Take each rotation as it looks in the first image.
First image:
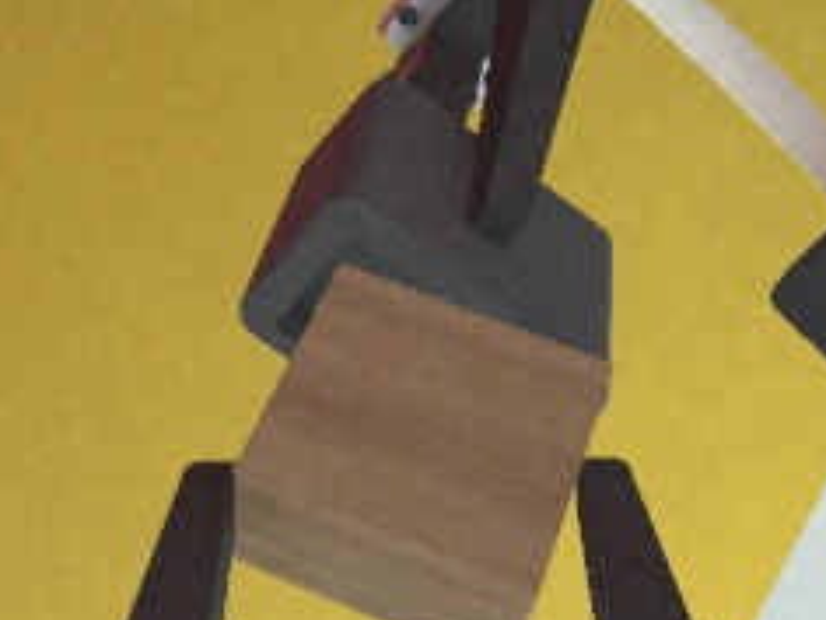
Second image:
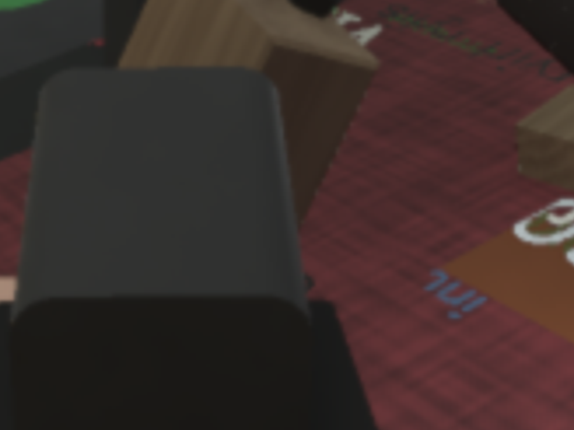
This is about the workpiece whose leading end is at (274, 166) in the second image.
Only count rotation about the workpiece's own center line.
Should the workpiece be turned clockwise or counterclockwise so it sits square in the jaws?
Counterclockwise
